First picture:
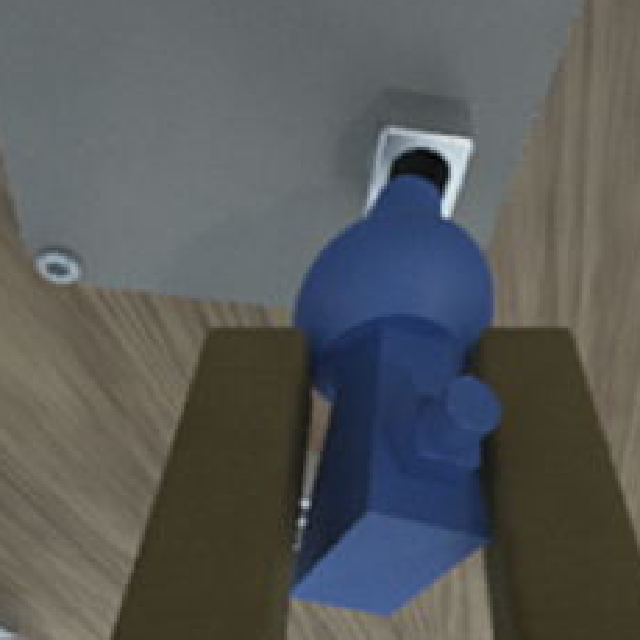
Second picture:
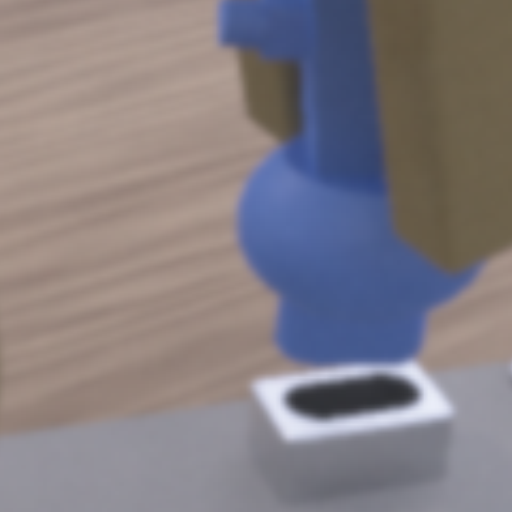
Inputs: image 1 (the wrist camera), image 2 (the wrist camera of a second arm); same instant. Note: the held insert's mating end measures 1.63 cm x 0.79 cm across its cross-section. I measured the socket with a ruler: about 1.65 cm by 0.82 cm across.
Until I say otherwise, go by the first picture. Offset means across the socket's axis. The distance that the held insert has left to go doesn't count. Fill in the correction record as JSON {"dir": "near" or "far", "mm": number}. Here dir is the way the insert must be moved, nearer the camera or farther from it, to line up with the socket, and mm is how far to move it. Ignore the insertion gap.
{"dir": "far", "mm": 3.7}
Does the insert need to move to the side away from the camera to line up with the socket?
Yes
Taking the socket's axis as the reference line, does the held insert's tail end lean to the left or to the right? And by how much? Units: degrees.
3° left
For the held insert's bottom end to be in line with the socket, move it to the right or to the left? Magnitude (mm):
2.5 mm right
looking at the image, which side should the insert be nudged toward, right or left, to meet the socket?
right
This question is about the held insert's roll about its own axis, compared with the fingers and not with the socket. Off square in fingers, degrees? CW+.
+24°
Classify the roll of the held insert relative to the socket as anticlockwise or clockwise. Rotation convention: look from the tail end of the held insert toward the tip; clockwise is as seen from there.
Clockwise
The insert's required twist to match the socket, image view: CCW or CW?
CCW
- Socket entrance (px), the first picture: [413, 198]
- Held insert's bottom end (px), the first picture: [395, 223]
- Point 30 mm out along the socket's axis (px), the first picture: [421, 377]
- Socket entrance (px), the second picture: [353, 396]
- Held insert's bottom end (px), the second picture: [347, 347]
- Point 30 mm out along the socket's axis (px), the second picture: [381, 155]
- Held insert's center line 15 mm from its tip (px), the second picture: [365, 227]
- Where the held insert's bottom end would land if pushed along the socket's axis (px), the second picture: [339, 415]
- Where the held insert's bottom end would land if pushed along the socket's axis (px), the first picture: [394, 177]
